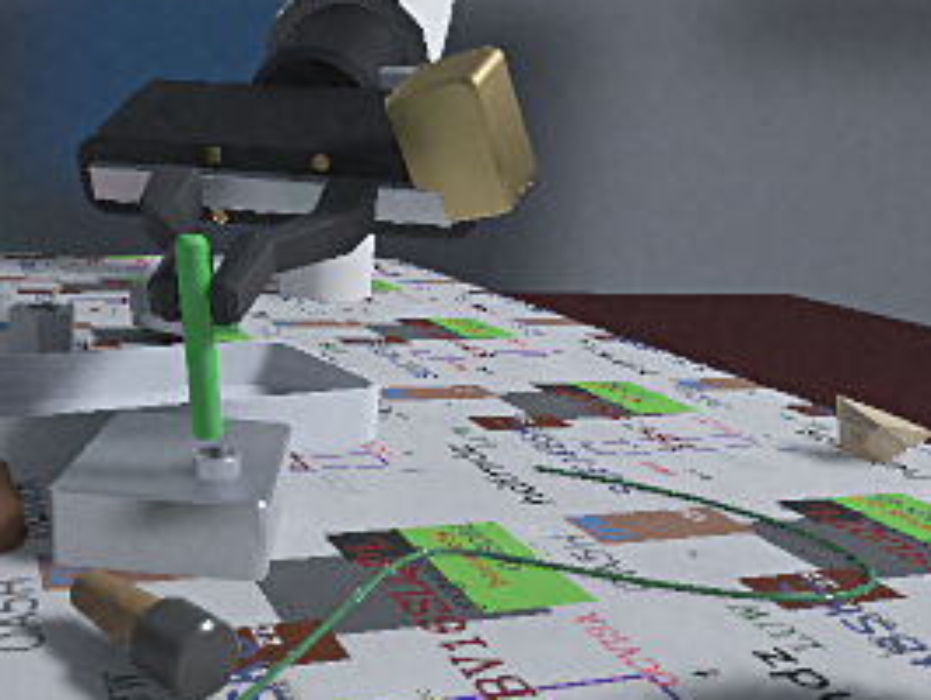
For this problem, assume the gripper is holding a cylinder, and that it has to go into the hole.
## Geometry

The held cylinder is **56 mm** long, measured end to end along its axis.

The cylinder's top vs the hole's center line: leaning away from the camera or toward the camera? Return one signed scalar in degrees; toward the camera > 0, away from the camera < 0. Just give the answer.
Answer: 5
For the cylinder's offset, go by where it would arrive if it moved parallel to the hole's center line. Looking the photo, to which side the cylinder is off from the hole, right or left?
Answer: Left
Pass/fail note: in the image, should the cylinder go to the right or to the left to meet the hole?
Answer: To the right
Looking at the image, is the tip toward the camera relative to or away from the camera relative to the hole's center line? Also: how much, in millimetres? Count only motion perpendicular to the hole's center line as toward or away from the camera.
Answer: Can't tell exactly from this view: somewhere between 10.0 mm toward and 4.0 mm away. A closer look or another angle would help.
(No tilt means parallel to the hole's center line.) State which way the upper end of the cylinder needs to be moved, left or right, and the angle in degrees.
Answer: Right, 6 degrees
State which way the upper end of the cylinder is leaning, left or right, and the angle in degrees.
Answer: Left, 6 degrees
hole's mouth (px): (215, 451)
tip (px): (208, 437)
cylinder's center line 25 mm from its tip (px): (200, 351)
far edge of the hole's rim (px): (215, 445)
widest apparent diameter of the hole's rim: 39 px
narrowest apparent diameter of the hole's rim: 12 px
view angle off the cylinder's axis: 68°
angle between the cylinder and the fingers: 75°
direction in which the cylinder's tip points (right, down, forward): [0.06, 0.92, 0.39]
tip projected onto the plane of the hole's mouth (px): (207, 457)
